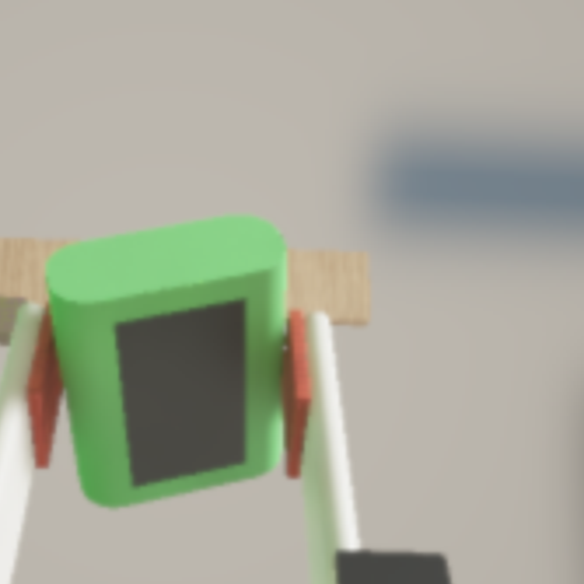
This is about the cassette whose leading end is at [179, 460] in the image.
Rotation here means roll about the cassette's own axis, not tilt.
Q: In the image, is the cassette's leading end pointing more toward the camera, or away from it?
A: Away
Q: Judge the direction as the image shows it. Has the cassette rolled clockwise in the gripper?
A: No
